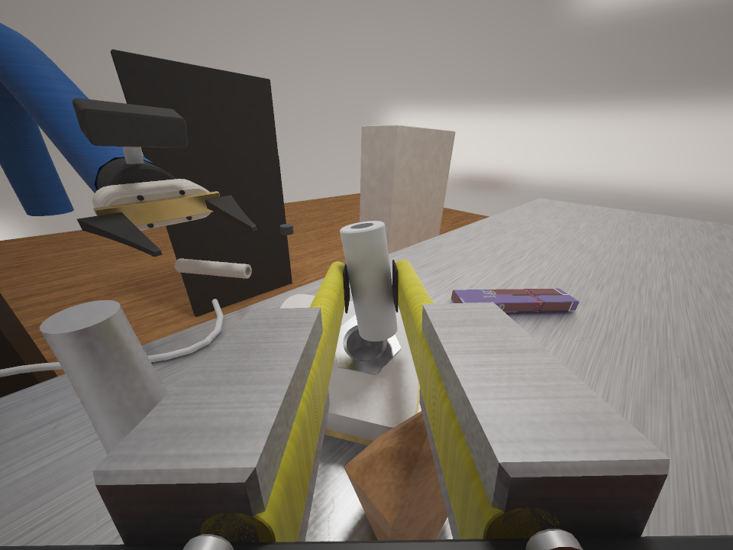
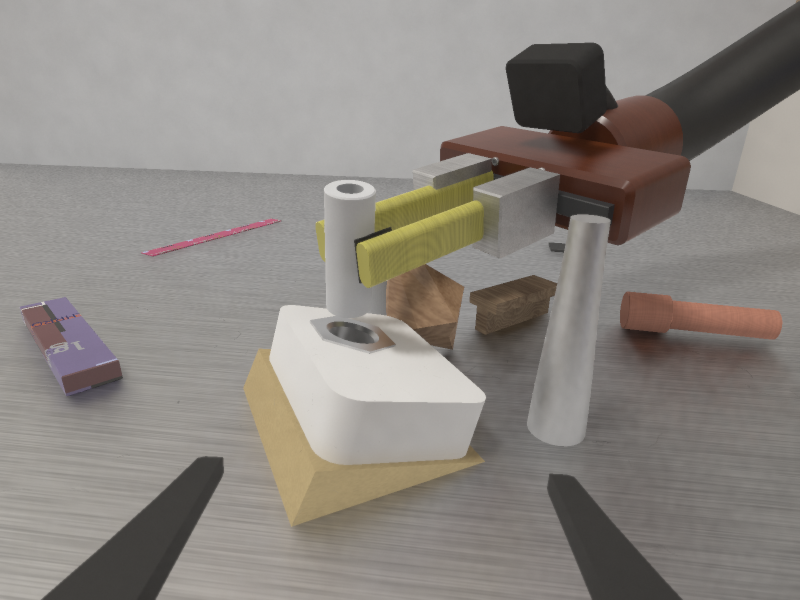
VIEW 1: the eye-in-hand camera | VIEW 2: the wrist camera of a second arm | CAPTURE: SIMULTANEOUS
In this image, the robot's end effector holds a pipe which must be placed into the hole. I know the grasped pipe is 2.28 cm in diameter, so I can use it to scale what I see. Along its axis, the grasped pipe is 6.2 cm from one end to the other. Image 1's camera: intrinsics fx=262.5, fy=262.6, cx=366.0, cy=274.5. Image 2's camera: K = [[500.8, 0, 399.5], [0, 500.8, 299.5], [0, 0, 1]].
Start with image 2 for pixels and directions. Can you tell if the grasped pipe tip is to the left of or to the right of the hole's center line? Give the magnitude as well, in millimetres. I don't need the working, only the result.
5.5 mm left
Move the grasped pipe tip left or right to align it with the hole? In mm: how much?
5.5 mm right
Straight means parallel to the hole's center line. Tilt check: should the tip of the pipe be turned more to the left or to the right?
left
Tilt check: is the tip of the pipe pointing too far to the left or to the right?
right
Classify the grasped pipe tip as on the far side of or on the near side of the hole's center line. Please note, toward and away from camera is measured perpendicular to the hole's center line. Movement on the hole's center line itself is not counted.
far side
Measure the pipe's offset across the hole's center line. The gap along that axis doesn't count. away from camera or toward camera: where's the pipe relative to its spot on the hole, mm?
away from camera, 6.2 mm
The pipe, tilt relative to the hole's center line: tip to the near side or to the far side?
far side
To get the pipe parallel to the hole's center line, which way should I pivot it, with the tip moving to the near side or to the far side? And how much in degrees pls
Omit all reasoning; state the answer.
18° to the near side
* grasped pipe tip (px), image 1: (378, 329)
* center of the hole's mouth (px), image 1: (364, 341)
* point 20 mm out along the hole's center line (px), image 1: (363, 321)
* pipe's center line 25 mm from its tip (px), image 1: (372, 291)
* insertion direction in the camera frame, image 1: [0.03, 0.74, 0.67]
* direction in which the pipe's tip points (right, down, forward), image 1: [0.15, 0.92, 0.37]
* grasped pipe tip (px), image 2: (348, 305)
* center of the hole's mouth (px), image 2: (352, 332)
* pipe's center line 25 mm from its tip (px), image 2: (349, 261)
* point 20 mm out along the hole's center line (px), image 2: (362, 294)
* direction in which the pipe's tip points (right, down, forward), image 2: [-0.06, 0.83, 0.55]
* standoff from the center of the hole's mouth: 11.3 mm
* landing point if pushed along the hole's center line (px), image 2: (343, 325)
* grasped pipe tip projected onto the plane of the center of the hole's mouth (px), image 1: (378, 340)
